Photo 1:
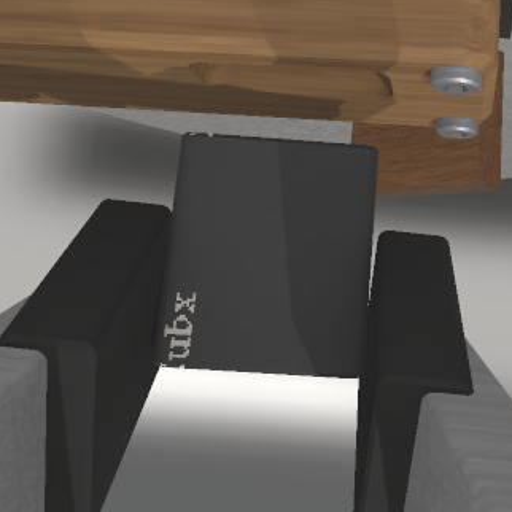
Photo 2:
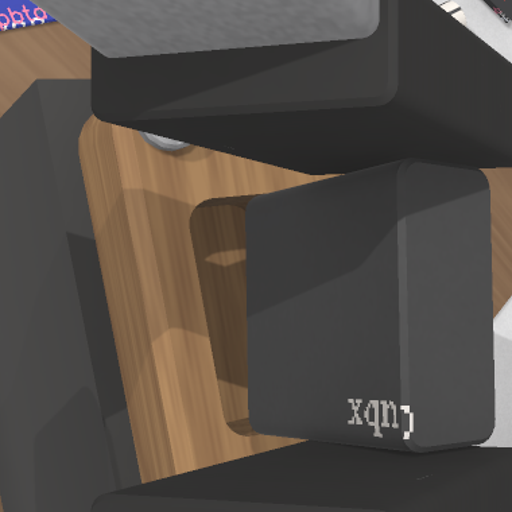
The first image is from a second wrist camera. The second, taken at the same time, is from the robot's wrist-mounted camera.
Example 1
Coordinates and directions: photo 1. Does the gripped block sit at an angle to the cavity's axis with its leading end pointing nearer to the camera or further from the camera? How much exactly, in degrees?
6 deg nearer
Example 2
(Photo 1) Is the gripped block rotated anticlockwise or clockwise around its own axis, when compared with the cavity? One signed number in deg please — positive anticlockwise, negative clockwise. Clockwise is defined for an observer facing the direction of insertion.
-10
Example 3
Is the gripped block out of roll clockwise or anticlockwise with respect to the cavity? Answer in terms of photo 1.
clockwise
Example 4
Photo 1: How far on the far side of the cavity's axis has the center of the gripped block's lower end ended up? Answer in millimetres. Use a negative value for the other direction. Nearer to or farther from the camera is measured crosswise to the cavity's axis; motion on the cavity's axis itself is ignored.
0
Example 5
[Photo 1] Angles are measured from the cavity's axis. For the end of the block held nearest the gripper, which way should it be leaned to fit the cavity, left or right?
left
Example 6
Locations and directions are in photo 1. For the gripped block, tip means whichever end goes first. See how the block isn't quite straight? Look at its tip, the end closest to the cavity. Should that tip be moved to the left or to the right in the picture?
Right
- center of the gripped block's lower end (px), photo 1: (282, 142)
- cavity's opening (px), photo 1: (292, 80)
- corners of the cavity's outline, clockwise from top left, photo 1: (181, 61), (387, 71), (395, 99), (209, 89)
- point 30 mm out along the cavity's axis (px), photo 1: (264, 299)
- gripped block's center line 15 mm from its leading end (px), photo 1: (271, 253)
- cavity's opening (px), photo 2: (261, 313)
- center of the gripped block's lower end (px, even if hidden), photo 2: (290, 314)
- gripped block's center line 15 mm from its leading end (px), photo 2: (364, 309)
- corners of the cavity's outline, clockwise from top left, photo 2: (184, 200), (292, 190), (330, 415), (228, 442)
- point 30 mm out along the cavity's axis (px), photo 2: (378, 310)
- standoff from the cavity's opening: 9 mm
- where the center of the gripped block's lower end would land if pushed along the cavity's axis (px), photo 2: (260, 315)
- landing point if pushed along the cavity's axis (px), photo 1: (290, 80)
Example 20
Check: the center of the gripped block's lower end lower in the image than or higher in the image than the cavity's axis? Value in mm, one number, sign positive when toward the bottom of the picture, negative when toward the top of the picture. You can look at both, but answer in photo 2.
0
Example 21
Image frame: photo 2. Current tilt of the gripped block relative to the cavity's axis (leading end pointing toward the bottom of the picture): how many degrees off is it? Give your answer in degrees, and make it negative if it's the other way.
+1
